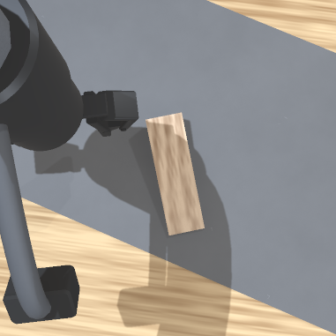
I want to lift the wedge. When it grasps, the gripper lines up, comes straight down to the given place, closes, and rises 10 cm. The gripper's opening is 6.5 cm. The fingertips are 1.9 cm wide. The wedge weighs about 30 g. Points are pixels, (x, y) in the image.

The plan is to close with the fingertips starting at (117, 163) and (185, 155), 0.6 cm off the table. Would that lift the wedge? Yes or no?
No
